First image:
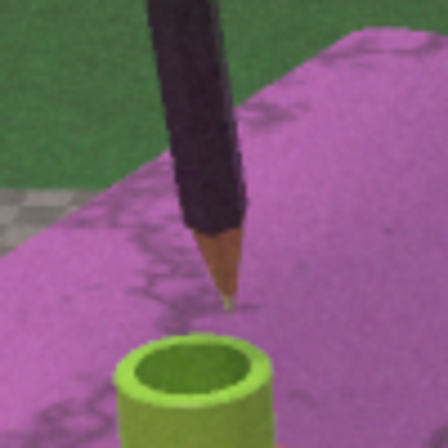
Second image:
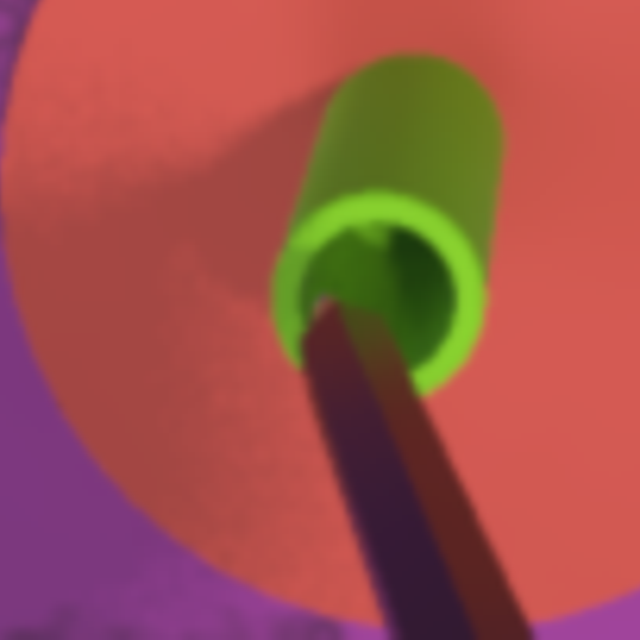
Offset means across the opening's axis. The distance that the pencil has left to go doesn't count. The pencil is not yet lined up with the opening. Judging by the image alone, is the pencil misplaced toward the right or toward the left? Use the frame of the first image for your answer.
Toward the right
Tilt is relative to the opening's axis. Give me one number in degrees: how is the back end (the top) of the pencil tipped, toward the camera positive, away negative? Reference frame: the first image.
+15.4°
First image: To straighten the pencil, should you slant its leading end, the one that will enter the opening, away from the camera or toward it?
toward
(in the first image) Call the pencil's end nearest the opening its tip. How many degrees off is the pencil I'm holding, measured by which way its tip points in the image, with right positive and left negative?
4.3°
